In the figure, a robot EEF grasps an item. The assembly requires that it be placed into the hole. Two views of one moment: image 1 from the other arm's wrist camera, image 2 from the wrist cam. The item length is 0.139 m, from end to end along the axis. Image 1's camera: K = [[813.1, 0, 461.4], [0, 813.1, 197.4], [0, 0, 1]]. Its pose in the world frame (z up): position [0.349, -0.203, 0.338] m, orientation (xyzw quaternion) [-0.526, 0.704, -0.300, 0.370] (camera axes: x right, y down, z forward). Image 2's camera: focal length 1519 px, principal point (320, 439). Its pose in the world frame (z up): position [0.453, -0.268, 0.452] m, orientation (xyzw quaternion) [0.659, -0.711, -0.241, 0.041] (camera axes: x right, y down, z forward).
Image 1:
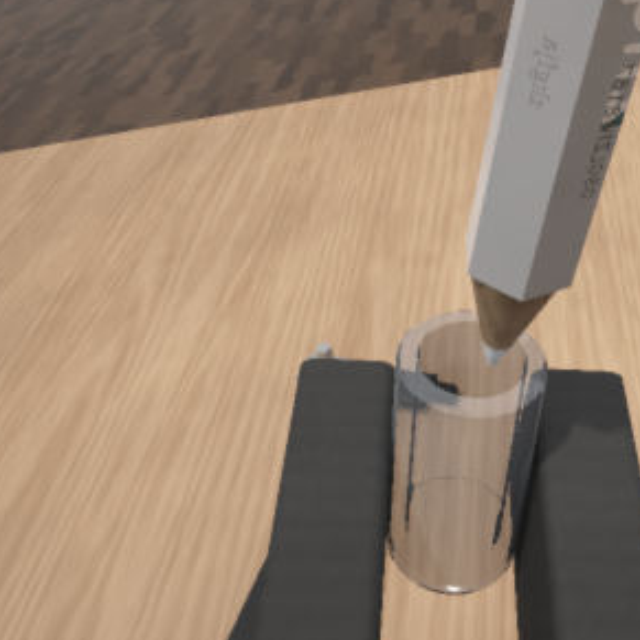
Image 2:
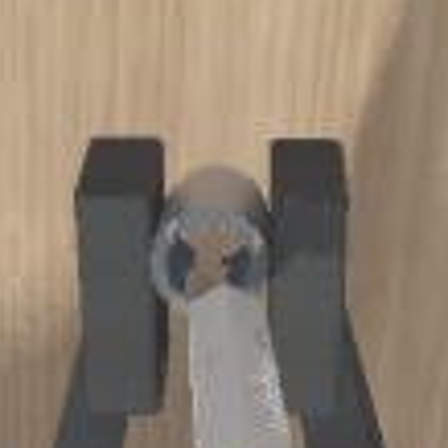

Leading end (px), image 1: (491, 361)
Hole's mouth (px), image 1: (472, 357)
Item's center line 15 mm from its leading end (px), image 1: (525, 231)
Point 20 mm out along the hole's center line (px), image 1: (494, 172)
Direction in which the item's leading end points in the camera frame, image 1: [-0.16, 0.81, 0.56]
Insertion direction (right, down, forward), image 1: [-0.08, 0.85, 0.51]
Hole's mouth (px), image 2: (209, 266)
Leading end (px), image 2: (221, 287)
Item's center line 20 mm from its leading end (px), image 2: (229, 349)
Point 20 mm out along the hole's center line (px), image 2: (202, 314)
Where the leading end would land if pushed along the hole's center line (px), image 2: (221, 283)
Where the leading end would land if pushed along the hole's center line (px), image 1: (490, 374)
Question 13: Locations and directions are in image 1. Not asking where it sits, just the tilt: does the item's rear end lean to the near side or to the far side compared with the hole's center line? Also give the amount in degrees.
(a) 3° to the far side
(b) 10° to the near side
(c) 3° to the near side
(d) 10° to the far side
c
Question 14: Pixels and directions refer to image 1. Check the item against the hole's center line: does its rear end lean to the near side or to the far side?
Near side
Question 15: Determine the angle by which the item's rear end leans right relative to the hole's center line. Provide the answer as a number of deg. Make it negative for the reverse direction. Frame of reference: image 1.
5
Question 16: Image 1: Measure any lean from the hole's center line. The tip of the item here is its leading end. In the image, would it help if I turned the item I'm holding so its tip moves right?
Yes
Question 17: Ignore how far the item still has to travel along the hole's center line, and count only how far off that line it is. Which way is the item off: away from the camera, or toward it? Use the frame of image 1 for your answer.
toward
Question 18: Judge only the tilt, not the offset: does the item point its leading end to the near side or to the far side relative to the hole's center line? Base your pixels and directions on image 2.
Near side
